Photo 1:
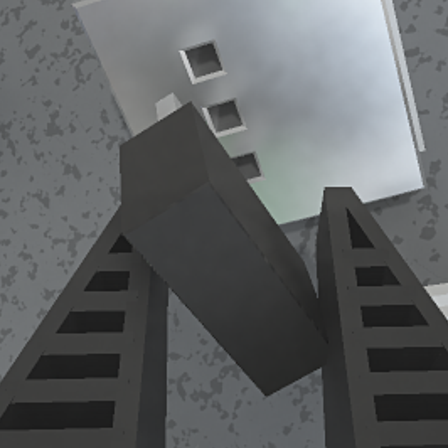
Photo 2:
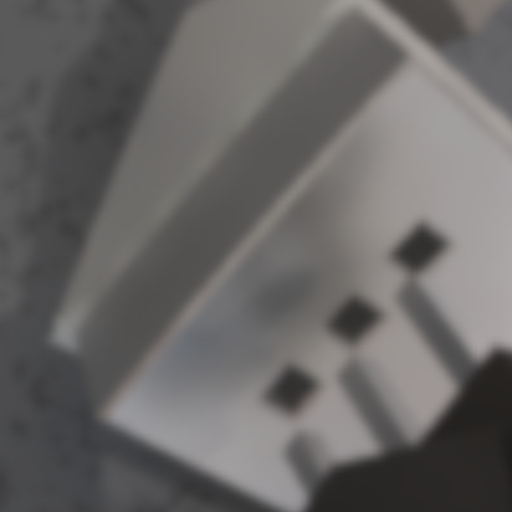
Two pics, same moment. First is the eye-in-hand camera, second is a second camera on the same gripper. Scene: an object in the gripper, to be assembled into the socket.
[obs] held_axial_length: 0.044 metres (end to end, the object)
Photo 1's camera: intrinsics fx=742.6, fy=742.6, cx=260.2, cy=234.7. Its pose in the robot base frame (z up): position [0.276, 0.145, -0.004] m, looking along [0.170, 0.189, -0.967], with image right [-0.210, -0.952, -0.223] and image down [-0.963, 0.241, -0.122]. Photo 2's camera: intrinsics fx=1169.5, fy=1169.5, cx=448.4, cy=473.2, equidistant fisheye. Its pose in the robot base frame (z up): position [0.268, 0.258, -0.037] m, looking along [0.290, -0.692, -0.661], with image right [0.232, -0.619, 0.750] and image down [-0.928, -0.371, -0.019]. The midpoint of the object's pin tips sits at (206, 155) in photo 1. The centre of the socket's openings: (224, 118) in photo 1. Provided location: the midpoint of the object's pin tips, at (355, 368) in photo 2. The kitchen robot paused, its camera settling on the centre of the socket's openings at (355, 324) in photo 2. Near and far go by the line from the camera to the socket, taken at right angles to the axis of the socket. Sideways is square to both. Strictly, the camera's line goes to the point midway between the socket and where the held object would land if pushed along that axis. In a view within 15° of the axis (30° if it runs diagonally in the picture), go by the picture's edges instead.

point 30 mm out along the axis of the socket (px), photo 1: (213, 198)
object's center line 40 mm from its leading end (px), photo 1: (237, 285)
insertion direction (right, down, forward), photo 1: [0.02, -0.56, 0.83]
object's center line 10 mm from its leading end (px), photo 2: (393, 428)
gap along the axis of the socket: 10 mm
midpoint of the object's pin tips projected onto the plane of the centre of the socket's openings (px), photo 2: (326, 321)
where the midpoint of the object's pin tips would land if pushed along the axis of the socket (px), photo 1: (210, 130)

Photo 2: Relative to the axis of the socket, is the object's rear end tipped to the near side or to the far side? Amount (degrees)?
far side, 11°

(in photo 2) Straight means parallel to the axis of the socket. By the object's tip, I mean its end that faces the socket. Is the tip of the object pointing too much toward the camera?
Yes

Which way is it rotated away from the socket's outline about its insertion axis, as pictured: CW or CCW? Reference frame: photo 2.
CCW

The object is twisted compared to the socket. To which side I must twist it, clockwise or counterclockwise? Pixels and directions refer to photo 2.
Clockwise

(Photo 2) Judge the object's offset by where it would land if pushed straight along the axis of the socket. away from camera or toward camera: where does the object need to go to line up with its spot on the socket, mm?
away from camera, 3 mm

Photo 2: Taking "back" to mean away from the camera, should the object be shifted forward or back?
back

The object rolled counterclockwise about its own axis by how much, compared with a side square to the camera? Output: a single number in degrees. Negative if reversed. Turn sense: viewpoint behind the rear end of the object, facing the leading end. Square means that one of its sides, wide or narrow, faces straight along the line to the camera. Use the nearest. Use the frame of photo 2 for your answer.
32

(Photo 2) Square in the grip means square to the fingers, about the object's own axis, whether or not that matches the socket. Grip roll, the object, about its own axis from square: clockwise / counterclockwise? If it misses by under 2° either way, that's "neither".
counterclockwise
